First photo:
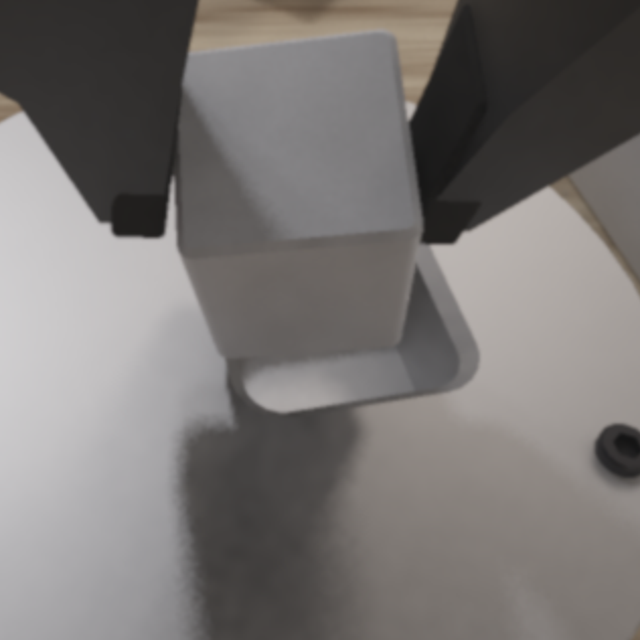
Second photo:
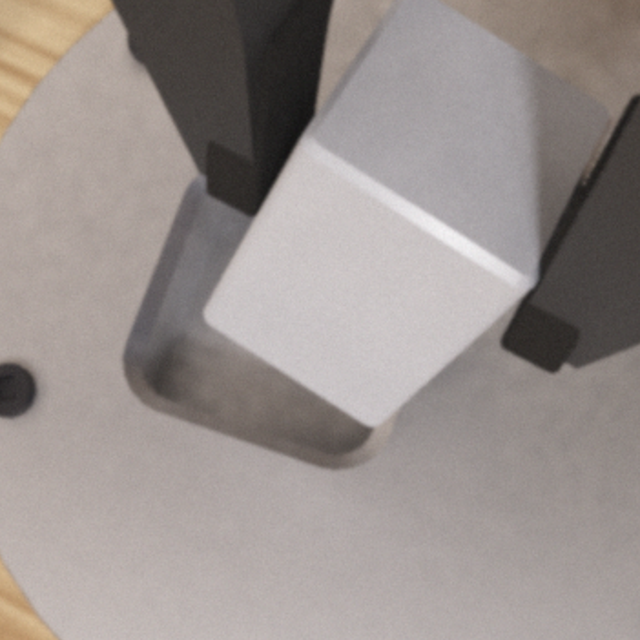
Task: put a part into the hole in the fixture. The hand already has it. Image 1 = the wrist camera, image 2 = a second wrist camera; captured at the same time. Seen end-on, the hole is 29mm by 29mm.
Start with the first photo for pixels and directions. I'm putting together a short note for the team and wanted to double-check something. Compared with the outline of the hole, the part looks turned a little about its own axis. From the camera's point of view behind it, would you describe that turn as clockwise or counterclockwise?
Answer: Clockwise

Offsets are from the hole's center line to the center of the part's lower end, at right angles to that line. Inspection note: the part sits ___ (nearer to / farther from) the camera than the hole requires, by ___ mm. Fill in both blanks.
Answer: Nearer to, 3.0 mm

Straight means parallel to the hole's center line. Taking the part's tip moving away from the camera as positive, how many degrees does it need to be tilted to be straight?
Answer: -20°

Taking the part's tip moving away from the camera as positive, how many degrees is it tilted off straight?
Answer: 20°

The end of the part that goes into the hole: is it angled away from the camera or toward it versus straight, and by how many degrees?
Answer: Away from the camera, 20°

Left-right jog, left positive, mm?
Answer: -4.8 mm

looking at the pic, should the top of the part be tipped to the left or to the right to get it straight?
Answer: right

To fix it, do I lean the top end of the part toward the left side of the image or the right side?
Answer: Right side

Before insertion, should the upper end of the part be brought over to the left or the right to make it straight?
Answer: right
